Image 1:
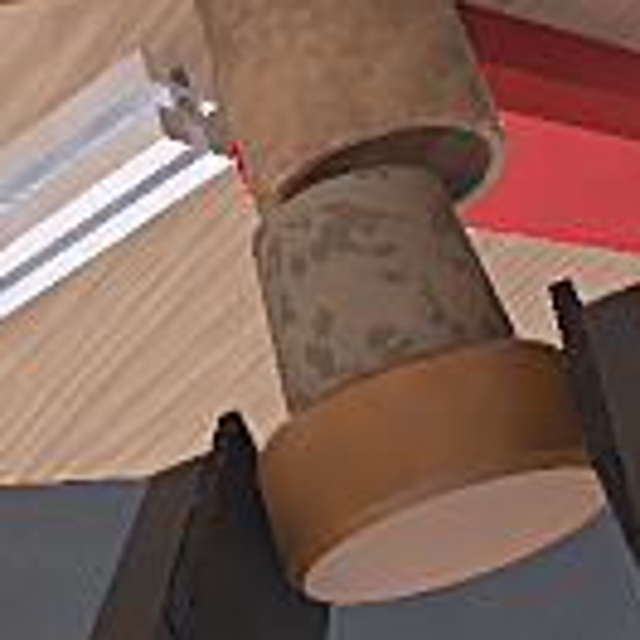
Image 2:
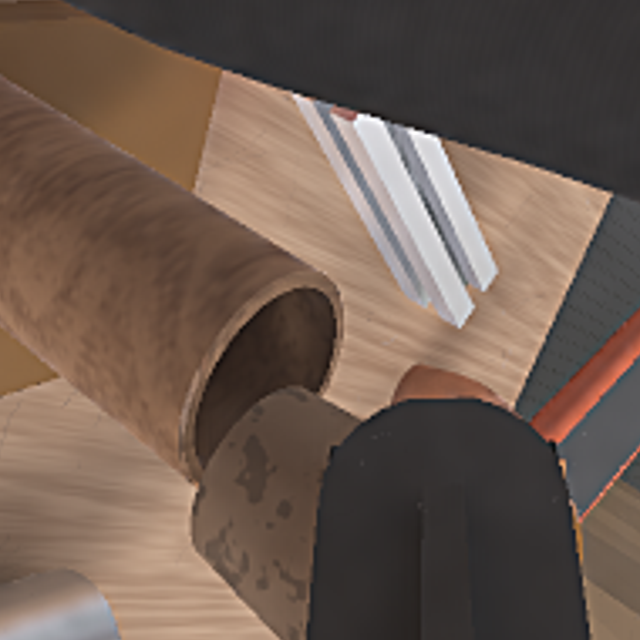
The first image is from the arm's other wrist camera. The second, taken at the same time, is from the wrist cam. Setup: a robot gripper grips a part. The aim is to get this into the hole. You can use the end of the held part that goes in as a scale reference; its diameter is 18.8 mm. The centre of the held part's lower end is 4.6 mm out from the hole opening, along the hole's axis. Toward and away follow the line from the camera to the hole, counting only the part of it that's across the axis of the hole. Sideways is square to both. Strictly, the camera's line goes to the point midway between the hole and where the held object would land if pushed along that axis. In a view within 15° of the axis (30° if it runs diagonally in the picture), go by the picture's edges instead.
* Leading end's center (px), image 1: (348, 221)
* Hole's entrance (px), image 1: (385, 187)
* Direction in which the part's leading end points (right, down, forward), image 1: [-0.28, -0.81, 0.51]
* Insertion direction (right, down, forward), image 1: [-0.27, -0.82, 0.51]
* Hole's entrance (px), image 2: (269, 381)
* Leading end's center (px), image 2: (258, 472)
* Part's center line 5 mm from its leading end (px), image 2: (297, 502)
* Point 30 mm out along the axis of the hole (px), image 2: (524, 562)
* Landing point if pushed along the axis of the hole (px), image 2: (225, 446)
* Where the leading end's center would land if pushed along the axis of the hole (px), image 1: (333, 173)
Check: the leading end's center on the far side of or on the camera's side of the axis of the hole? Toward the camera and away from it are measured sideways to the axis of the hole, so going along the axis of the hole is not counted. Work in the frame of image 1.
Camera's side
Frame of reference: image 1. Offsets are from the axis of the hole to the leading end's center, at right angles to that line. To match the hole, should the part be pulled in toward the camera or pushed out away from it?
Pushed out
